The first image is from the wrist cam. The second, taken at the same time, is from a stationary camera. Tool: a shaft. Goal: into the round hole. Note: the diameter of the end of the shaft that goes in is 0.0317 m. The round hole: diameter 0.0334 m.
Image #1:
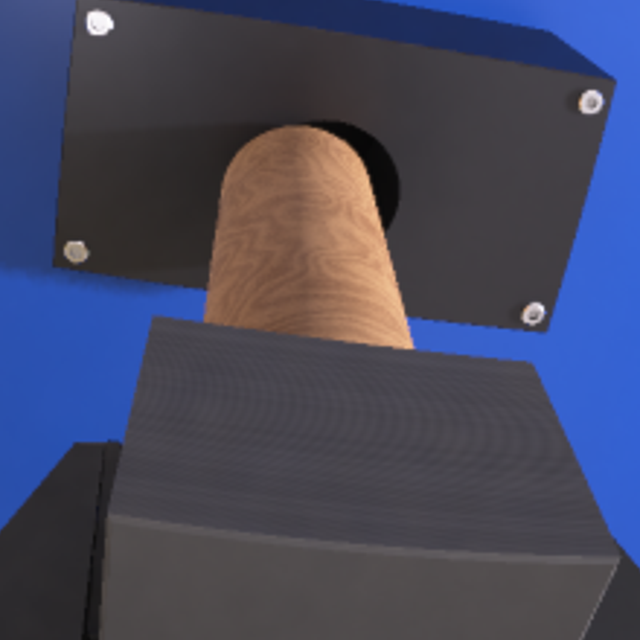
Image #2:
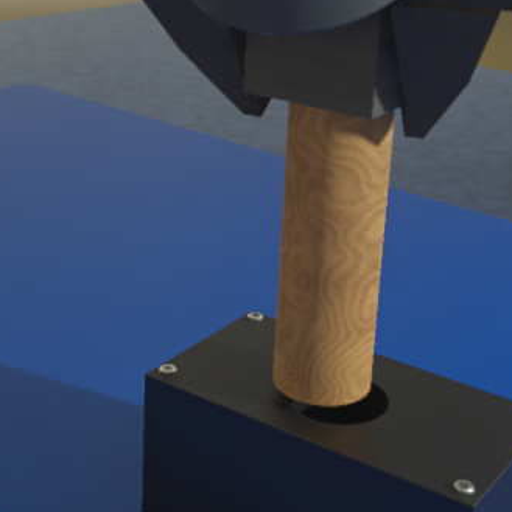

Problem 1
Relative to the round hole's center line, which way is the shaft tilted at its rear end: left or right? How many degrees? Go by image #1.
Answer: 0°
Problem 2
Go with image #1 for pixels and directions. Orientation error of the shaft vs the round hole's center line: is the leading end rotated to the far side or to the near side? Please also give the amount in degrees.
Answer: 0°
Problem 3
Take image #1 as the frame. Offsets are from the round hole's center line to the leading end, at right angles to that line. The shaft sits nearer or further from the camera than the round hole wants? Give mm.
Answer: Nearer, 1 mm.
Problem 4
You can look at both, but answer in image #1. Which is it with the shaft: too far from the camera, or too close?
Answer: Too close to the camera, 1 mm.
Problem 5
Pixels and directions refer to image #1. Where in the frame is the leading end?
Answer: (296, 197)
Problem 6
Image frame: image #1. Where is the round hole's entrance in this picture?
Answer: (323, 193)
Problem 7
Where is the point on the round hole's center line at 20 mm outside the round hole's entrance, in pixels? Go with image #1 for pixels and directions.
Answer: (328, 230)
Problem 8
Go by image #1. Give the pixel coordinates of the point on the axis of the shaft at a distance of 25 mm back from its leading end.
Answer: (299, 246)
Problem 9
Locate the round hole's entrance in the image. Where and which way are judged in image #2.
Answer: (337, 397)
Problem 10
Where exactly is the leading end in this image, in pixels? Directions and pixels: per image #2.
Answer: (321, 380)
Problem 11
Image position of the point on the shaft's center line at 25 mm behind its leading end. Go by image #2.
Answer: (326, 310)
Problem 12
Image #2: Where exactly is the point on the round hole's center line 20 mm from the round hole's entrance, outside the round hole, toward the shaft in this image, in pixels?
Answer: (341, 341)
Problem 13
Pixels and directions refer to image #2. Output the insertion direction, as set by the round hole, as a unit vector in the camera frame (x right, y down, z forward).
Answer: [-0.04, 0.96, 0.29]
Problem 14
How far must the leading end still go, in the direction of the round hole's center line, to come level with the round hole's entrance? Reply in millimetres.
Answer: 4 mm
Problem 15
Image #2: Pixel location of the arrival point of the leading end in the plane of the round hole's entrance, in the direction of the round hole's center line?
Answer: (320, 391)
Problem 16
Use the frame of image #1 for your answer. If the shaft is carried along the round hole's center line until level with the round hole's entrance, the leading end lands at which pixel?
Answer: (295, 190)
